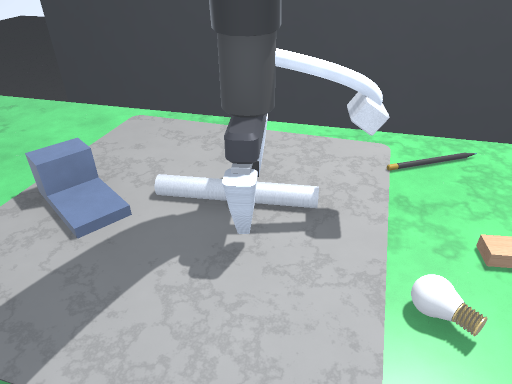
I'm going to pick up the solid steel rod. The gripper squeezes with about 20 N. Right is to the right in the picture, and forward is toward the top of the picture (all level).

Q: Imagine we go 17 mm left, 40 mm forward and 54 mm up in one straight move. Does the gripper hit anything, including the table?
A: No.
